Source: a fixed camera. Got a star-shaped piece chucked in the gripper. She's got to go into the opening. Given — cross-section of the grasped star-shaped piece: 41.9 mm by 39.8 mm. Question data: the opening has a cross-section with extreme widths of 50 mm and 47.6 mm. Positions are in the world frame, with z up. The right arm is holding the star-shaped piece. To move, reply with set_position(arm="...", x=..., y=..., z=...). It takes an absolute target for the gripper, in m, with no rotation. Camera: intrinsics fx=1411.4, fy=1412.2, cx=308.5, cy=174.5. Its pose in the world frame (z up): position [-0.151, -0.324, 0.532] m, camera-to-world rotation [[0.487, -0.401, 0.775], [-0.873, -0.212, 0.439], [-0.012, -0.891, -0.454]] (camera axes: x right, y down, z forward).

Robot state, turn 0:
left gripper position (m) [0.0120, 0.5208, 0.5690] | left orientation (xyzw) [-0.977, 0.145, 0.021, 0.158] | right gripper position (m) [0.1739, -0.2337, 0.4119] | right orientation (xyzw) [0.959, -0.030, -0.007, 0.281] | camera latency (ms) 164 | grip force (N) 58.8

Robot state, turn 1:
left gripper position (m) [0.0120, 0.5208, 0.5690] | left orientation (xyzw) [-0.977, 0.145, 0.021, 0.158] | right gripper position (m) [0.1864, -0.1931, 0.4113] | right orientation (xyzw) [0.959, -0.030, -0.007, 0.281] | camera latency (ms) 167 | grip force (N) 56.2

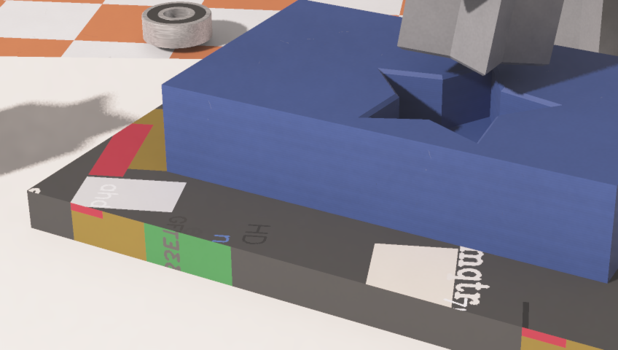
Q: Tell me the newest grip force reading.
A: 56.2 N
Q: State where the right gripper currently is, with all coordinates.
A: [0.1864, -0.1931, 0.4113]
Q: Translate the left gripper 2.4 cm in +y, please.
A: set_position(arm="left", x=0.0120, y=0.5448, z=0.5690)
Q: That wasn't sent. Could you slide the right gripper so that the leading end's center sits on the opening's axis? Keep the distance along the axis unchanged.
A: set_position(arm="right", x=0.1699, y=-0.1964, z=0.4113)
